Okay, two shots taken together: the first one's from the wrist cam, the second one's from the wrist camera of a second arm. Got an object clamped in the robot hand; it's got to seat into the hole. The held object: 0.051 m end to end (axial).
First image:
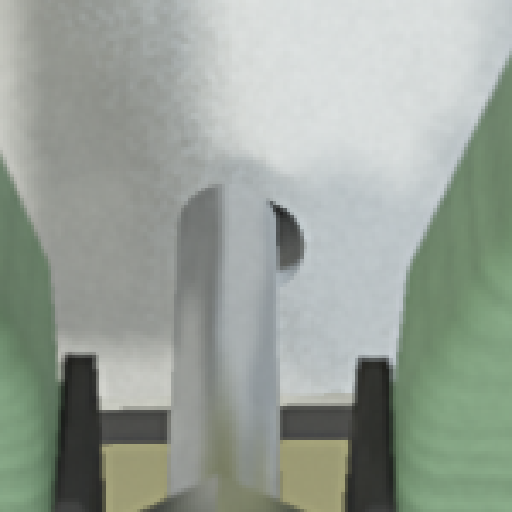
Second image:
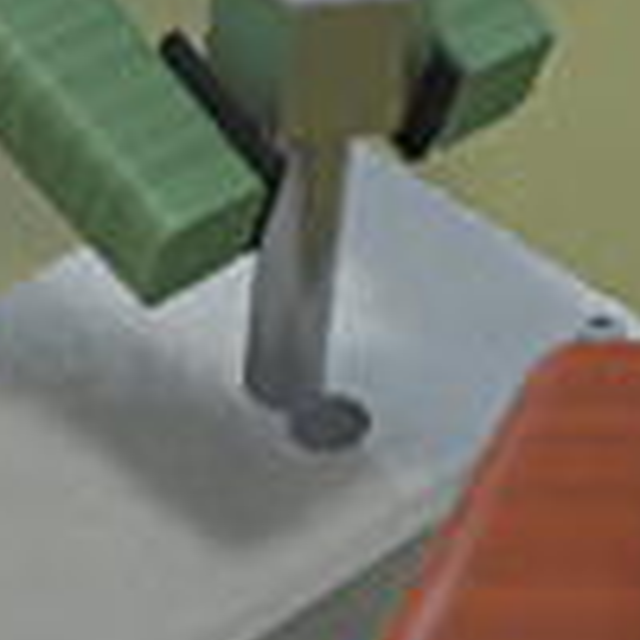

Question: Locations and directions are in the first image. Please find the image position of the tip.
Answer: [227, 223]

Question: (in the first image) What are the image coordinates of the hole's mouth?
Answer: [253, 247]

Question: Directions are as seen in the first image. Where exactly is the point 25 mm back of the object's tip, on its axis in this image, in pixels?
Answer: [224, 458]

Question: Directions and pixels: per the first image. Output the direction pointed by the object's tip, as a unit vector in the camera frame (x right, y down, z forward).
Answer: [0.03, -0.70, 0.71]

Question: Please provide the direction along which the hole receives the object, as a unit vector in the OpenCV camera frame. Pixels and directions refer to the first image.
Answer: [0.03, -0.54, 0.84]

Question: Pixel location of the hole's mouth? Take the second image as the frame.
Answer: [327, 422]

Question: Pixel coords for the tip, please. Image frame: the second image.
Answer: [283, 382]

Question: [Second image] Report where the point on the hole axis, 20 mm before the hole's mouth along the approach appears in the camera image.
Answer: [313, 232]

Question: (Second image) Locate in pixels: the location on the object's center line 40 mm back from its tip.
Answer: [321, 33]

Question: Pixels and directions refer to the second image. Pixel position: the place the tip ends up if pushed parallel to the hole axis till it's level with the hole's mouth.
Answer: [285, 414]

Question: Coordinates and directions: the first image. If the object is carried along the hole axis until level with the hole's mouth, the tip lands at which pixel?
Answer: [227, 204]

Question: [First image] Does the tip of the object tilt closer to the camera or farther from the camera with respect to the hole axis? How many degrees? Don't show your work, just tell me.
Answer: Closer, 12°

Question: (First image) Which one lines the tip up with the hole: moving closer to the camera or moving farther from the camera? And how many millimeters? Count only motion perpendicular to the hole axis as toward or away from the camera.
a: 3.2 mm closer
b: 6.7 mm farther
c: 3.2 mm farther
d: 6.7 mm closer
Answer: c

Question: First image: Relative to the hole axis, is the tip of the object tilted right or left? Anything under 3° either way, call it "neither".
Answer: neither

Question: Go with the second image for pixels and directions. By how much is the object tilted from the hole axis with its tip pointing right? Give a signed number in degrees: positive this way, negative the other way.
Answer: -7

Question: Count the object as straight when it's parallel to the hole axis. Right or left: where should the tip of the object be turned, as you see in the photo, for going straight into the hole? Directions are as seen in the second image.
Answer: right
